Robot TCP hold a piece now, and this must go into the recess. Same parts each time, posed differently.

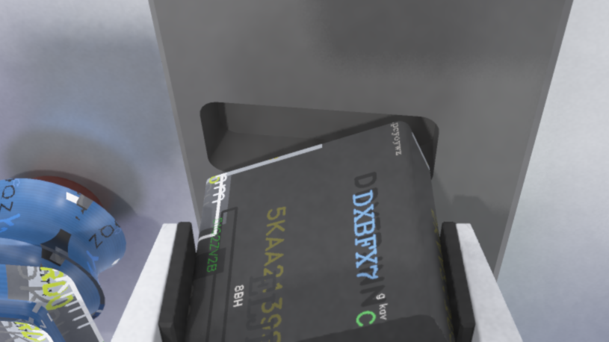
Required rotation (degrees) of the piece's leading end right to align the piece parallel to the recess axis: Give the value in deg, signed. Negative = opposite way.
7
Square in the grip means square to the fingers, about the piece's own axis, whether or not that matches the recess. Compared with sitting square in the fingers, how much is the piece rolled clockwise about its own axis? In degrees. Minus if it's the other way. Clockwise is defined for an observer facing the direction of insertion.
-23
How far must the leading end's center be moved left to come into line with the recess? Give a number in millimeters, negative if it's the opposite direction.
1
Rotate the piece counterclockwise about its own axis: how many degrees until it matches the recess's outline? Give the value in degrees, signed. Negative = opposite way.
-22

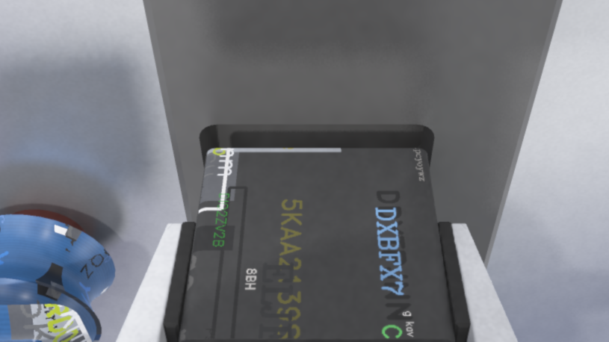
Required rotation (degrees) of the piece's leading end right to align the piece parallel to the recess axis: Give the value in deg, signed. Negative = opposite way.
0
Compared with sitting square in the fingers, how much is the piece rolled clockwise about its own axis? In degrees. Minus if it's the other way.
0
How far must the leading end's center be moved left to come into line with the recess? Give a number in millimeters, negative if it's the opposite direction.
0
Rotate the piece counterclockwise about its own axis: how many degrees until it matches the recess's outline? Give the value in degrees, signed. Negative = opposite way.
0

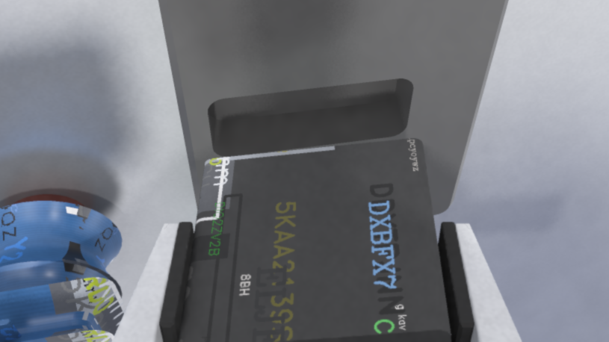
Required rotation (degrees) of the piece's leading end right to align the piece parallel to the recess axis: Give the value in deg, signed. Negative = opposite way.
-9
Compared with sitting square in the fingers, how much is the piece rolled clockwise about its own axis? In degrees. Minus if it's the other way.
-8
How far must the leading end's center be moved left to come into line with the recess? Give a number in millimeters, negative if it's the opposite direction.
-2
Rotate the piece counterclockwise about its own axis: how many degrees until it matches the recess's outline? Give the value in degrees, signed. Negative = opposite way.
-9

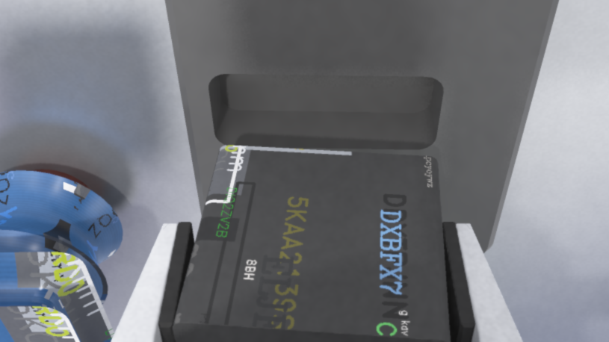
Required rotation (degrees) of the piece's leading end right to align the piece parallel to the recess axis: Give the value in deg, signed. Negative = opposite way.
-3
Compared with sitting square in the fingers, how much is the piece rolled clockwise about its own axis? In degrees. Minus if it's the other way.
0
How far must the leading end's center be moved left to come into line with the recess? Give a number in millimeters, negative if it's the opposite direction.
1
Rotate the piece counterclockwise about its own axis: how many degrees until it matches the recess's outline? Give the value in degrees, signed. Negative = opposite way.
0

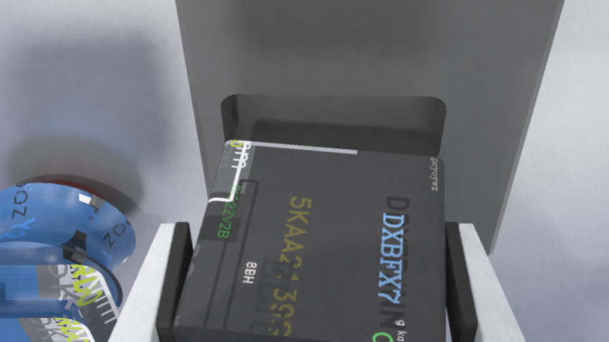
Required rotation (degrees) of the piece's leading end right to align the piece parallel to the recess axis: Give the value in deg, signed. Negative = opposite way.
-6
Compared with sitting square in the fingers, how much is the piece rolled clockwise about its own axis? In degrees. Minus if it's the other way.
0
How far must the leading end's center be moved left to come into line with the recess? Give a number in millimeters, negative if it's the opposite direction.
0
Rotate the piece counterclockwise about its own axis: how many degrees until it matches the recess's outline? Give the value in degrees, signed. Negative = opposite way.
0

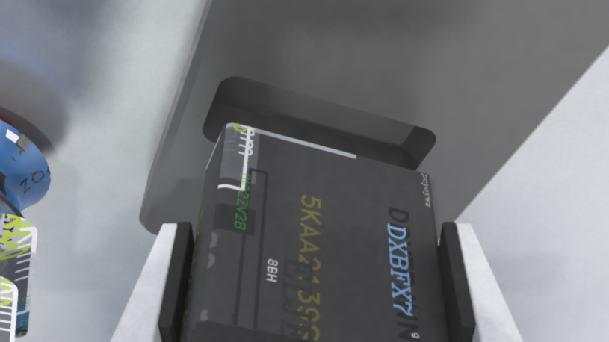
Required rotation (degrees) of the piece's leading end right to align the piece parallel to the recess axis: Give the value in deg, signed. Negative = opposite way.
0
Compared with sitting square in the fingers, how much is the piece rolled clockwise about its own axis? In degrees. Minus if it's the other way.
21
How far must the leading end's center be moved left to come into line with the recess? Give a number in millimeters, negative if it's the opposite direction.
0
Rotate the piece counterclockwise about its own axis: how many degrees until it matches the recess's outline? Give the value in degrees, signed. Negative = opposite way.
0

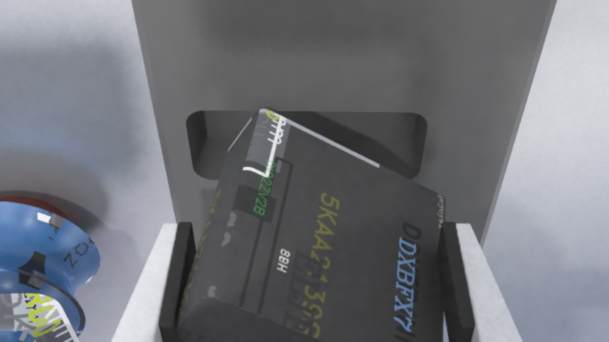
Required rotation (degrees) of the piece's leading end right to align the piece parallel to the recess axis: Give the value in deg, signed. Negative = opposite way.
-8
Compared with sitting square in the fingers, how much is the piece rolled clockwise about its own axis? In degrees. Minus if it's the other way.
29
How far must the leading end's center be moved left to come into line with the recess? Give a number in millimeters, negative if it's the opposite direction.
6
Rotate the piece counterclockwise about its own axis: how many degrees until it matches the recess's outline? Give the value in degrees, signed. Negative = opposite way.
28

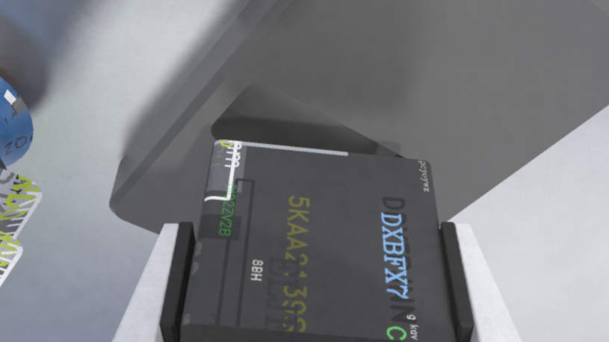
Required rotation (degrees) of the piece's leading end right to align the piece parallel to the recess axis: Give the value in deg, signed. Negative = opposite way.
-1
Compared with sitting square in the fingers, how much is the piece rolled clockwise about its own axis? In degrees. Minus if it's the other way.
7
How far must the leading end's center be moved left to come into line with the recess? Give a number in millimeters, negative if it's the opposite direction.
0
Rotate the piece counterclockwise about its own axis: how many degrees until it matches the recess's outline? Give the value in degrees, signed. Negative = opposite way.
-29
